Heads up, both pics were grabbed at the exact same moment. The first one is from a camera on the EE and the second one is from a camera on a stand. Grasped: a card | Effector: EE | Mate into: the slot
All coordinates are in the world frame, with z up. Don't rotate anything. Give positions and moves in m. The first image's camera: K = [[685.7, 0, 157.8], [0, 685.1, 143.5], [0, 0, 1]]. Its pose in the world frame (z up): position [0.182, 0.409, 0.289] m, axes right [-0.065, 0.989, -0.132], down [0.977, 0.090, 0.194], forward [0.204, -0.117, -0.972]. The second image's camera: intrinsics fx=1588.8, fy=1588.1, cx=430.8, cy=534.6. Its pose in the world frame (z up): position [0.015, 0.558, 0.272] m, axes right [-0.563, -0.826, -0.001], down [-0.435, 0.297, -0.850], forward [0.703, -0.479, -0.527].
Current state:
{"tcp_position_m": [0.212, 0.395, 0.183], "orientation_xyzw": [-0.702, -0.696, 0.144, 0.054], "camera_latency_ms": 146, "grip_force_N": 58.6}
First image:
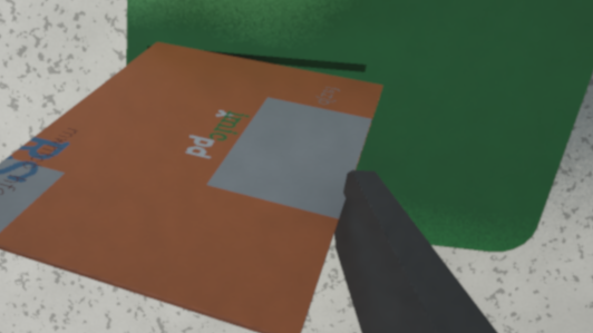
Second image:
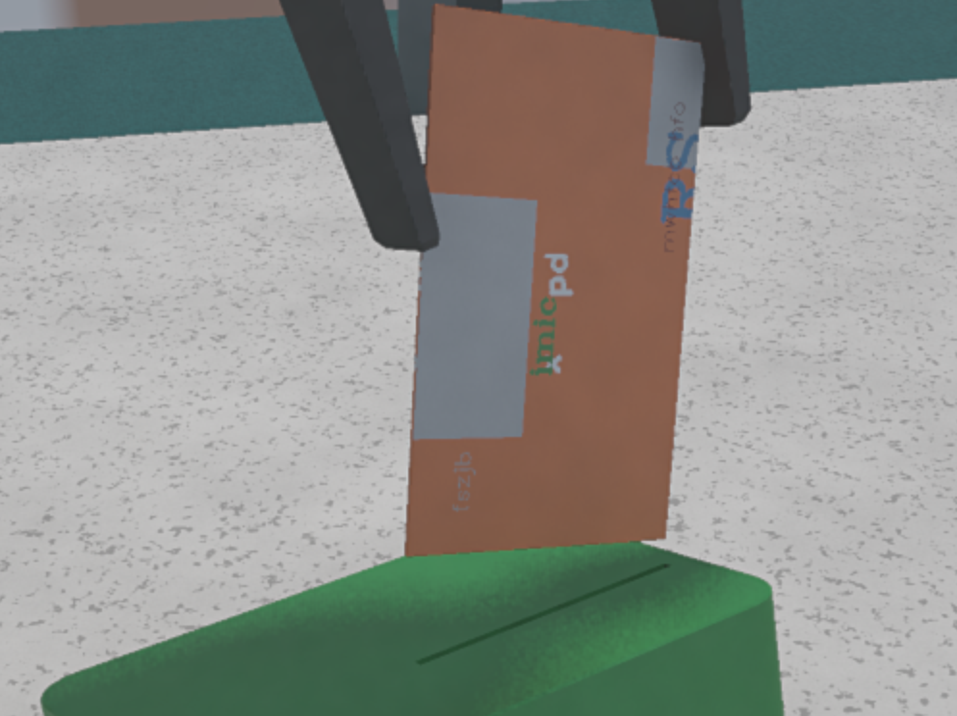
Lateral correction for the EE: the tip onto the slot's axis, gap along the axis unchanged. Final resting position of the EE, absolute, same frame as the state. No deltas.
[0.216, 0.393, 0.182]
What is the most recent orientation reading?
[-0.702, -0.696, 0.144, 0.054]
